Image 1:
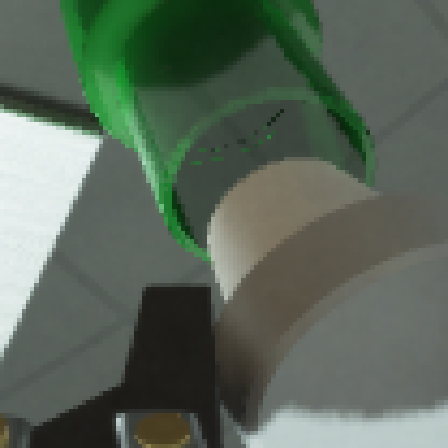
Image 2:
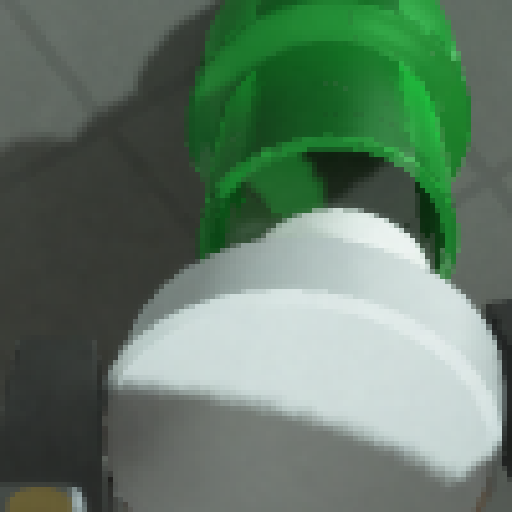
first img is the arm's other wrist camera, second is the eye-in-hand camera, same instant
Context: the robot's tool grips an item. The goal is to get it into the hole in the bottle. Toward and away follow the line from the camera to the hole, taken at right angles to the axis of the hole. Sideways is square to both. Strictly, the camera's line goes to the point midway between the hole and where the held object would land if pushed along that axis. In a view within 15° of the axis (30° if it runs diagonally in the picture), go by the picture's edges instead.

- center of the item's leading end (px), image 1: (283, 223)
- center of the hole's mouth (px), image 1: (271, 184)
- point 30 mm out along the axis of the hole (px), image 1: (351, 325)
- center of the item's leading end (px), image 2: (337, 285)
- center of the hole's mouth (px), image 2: (327, 248)
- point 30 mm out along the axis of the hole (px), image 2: (323, 390)
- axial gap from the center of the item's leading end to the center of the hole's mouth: 8.9 mm
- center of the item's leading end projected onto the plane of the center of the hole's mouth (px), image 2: (337, 248)
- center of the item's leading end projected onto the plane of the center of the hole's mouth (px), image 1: (262, 185)

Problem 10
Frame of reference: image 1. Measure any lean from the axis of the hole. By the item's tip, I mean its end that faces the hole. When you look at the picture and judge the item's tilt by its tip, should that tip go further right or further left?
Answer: The tip should go further right.

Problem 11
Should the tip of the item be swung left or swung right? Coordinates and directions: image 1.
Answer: It should be swung right.

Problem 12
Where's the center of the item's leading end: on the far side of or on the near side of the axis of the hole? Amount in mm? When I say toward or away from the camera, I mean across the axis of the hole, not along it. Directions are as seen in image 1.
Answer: near side, 0.5 mm

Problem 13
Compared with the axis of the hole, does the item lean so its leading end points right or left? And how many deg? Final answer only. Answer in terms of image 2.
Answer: right, 6 degrees

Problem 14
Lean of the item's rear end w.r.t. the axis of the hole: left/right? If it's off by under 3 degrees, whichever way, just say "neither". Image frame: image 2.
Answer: left
